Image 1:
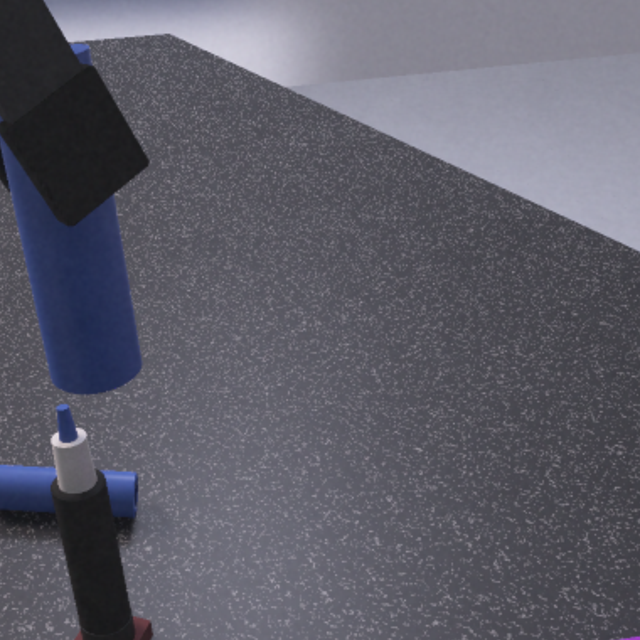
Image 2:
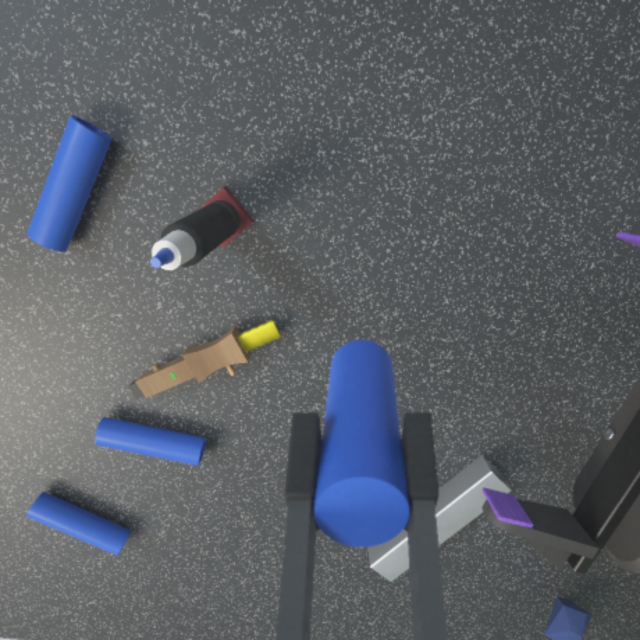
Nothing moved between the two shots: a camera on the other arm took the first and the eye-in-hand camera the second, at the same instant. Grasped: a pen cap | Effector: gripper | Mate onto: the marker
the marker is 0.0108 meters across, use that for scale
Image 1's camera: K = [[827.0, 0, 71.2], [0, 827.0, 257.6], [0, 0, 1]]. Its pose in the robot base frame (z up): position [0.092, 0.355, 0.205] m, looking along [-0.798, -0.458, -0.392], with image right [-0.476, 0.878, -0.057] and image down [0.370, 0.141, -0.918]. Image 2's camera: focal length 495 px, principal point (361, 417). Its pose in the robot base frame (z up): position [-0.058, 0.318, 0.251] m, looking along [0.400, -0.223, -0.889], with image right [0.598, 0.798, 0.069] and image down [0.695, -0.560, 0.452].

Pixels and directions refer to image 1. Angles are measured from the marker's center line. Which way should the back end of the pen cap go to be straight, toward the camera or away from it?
Away from the camera, by 2°.
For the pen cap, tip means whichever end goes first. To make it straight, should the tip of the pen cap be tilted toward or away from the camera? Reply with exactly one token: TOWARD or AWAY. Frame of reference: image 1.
TOWARD
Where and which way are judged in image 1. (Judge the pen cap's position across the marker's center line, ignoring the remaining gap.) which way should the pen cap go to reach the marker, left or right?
left
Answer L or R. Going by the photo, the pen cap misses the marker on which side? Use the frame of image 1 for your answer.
R
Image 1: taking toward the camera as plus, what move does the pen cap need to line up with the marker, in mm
-69.4 mm
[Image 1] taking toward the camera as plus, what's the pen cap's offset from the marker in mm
+69.4 mm
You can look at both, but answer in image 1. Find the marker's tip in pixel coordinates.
(62, 407)
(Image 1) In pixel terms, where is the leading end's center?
(96, 370)
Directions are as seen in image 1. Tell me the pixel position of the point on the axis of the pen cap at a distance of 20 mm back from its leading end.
(76, 263)
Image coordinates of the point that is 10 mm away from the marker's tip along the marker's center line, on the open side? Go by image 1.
(55, 374)
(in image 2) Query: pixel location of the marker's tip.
(155, 262)
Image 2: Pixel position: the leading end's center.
(361, 367)
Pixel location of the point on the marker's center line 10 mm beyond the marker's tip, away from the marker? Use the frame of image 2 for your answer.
(142, 271)
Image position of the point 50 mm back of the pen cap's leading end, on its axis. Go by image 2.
(361, 499)
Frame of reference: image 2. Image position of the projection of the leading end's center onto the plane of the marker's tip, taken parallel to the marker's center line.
(366, 310)
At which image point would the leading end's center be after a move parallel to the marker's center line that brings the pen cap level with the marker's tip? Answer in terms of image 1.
(134, 577)
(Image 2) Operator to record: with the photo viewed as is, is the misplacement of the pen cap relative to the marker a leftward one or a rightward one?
Rightward
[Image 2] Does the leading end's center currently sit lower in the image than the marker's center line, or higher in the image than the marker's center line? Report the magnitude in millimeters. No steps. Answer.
Lower, 14.9 mm
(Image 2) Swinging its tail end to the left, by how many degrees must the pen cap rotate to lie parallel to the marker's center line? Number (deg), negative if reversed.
2
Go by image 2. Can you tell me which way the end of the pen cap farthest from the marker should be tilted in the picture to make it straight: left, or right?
Left
